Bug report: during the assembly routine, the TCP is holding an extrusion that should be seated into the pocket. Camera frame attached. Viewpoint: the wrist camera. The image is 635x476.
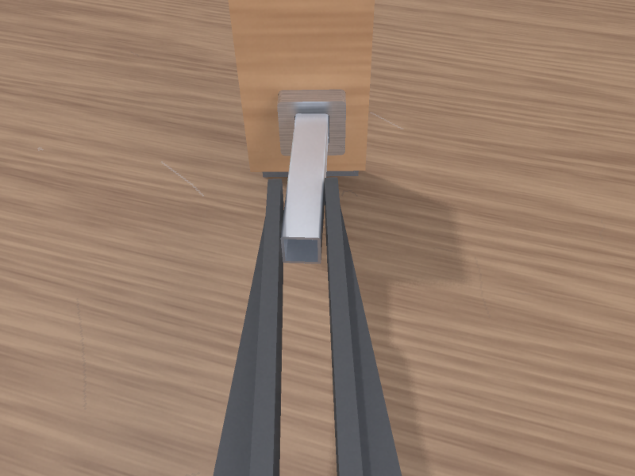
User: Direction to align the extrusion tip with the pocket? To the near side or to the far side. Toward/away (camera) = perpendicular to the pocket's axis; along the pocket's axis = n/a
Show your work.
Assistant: Tip at (312, 127), pocket at (312, 129)
Gap along the axis ≈ 2.1 mm
Pushed straight in, it lands at (312, 123)
Its miss has a component of 6.6 px to the near side
Scale that way ≈ 2.59 px/mm
Offset = 6.6 / 2.59 = 2.5 mm
=> far side

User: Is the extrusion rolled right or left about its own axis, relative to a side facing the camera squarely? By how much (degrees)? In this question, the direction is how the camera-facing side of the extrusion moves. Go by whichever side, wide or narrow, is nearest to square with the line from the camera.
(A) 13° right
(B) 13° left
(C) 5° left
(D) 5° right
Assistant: C

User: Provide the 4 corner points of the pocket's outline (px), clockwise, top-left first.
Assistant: (294, 115), (329, 115), (329, 142), (296, 143)

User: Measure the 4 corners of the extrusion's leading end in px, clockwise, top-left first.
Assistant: (295, 113), (328, 114), (328, 140), (296, 139)

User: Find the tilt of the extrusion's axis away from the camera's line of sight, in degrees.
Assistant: 37

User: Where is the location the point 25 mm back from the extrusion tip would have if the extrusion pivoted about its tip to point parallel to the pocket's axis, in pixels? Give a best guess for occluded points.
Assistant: (311, 181)

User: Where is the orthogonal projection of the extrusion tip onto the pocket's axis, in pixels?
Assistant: (312, 133)
